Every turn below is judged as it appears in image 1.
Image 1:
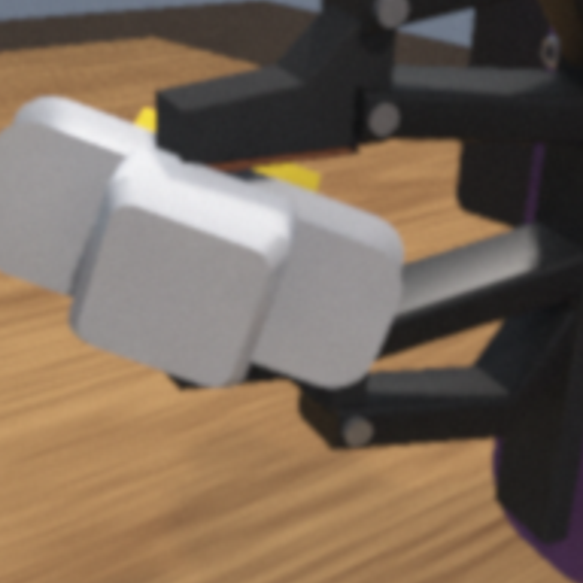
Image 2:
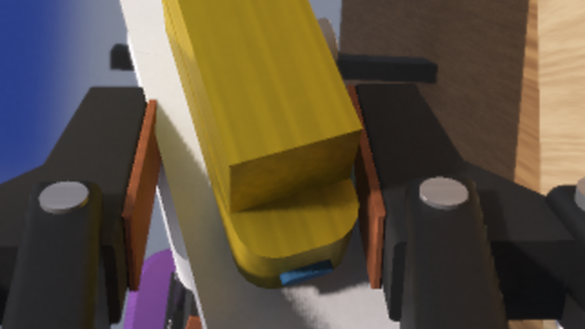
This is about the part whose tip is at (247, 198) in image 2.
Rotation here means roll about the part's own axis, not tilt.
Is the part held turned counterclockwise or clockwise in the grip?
Clockwise
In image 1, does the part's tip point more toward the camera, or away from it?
Toward
